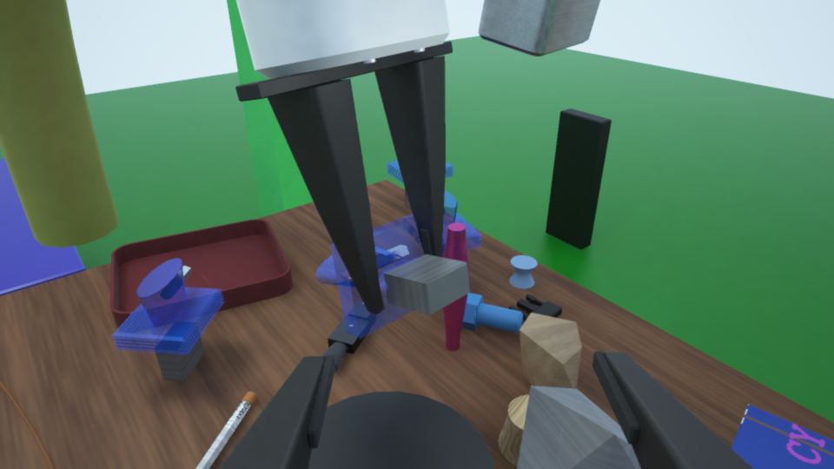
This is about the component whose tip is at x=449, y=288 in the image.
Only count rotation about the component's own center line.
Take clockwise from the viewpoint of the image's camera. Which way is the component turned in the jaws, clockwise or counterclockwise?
clockwise
